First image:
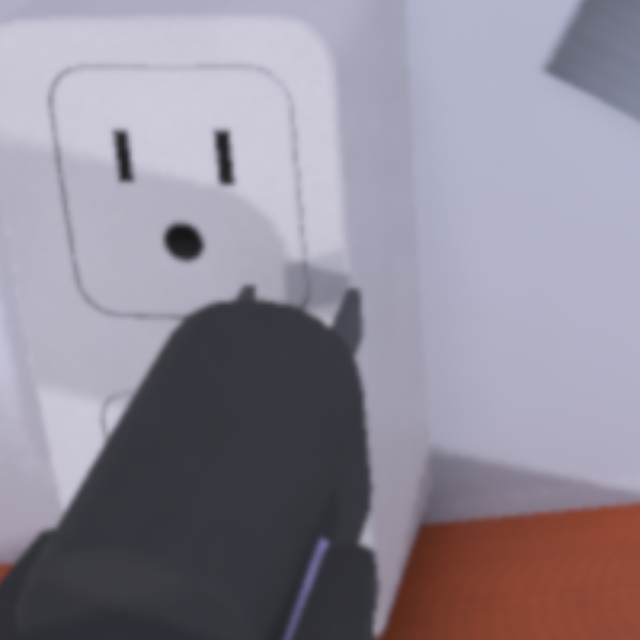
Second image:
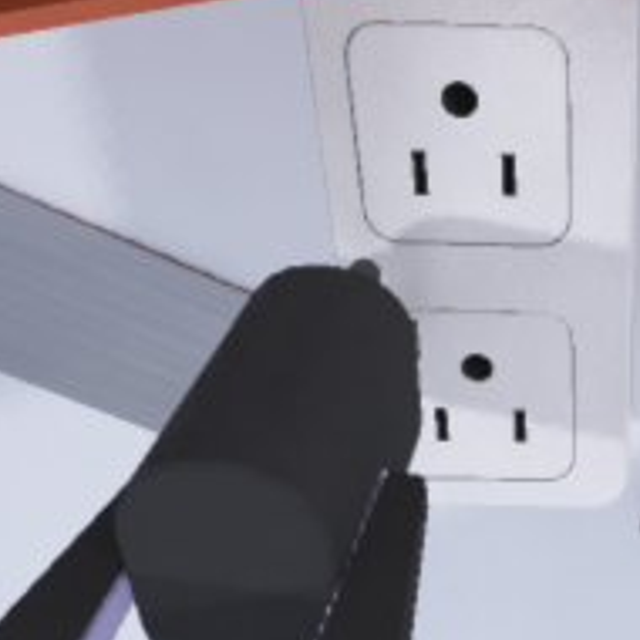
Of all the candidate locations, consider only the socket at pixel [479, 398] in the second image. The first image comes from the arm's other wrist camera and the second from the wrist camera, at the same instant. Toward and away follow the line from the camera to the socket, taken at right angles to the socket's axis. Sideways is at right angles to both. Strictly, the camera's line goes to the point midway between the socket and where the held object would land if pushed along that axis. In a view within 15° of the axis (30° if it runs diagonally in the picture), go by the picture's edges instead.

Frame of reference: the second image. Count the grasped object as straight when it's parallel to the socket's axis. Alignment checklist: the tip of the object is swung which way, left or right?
right
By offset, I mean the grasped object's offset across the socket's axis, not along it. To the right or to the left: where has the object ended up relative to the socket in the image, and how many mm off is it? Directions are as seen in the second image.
To the left, 20 mm
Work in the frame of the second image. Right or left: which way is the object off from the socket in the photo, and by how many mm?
Left, 20 mm
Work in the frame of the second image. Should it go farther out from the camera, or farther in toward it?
Farther out from the camera, 12 mm.
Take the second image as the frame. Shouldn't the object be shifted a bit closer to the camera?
No
